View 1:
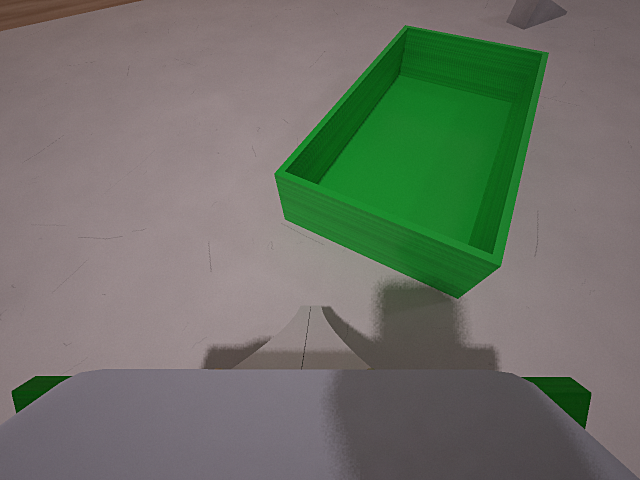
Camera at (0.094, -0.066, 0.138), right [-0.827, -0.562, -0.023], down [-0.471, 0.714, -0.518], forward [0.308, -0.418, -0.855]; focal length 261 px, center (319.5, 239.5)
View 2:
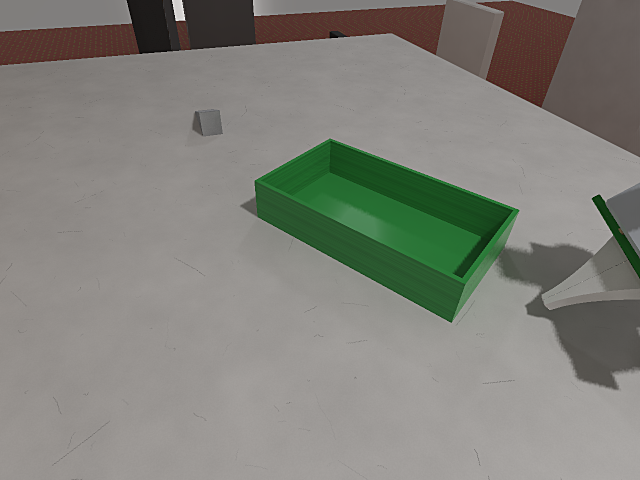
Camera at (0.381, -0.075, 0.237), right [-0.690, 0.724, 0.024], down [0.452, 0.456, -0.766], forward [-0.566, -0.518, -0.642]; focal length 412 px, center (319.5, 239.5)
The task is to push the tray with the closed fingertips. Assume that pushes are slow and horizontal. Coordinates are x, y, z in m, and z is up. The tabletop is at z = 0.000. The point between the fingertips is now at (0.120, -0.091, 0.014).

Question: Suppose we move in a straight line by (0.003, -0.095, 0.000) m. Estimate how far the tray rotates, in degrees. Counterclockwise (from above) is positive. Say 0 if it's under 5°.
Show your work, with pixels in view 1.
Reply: The push goes from (311, 312) to (393, 184).
In view 1, it goes mostly up.
The center of mass is at (422, 139).
The push's line passes through the center of mass.
Pushing up, through the center of mass, slides it with almost no turn.
Answer: 0
